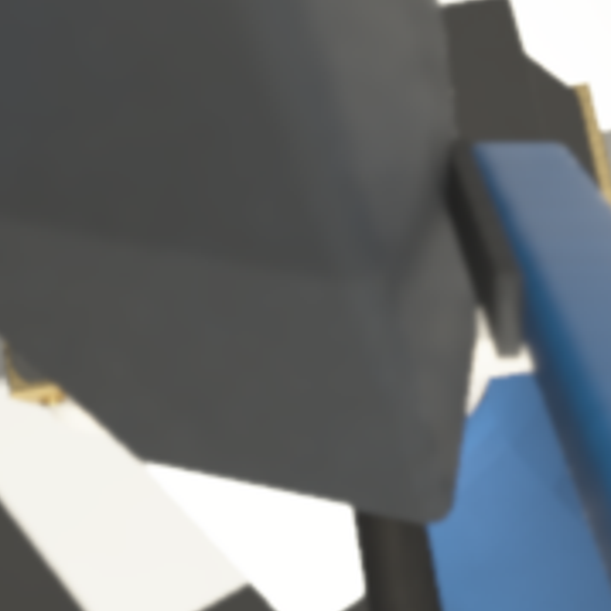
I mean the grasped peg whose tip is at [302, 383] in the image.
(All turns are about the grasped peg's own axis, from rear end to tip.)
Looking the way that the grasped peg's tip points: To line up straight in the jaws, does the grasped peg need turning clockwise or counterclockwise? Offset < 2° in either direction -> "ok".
Counterclockwise
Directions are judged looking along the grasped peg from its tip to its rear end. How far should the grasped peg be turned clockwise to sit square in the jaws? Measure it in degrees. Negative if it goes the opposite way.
13
